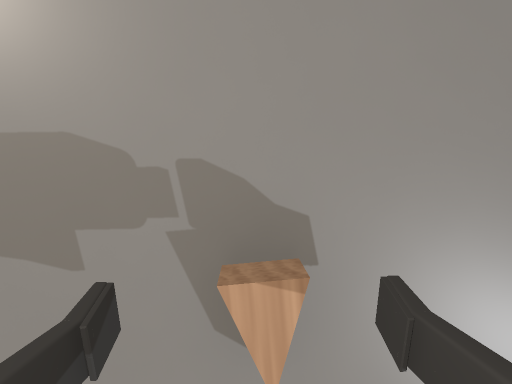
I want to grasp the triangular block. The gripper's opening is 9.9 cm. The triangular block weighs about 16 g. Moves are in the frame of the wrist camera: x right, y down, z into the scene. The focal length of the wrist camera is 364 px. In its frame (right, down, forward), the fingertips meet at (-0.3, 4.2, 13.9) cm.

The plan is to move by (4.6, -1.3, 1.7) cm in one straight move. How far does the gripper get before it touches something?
About 4.1 cm

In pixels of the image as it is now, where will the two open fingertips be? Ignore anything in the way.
(242, 263) and (471, 258)

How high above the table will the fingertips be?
1.5 cm
